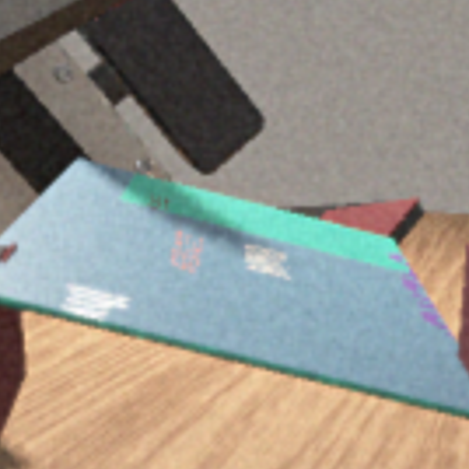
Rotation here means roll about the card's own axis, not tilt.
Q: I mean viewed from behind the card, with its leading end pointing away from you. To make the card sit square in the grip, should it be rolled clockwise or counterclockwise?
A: counterclockwise

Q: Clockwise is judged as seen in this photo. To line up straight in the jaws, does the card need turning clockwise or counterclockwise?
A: counterclockwise

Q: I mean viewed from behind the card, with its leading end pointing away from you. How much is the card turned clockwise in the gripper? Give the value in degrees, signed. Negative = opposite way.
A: 14

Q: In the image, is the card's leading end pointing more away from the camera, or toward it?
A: away

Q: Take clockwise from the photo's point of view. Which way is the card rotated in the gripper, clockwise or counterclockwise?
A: clockwise
